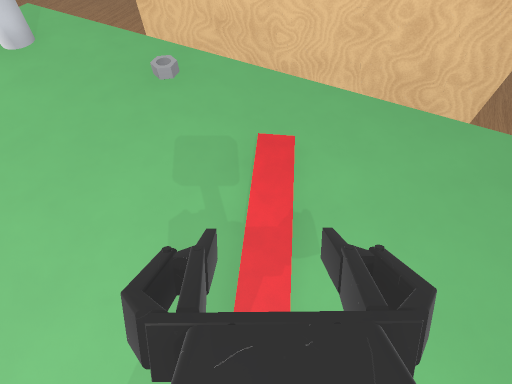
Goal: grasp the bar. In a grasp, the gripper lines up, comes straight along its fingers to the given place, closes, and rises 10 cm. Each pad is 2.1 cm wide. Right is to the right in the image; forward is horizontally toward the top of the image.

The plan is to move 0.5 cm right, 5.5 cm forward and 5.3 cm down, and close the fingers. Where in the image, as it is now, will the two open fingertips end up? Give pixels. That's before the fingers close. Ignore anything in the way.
(233, 212) and (306, 212)

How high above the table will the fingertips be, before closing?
1.7 cm

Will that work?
Yes

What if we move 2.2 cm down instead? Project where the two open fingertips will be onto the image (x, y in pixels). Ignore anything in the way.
(220, 257) and (315, 256)

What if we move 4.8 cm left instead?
(139, 243) and (244, 243)
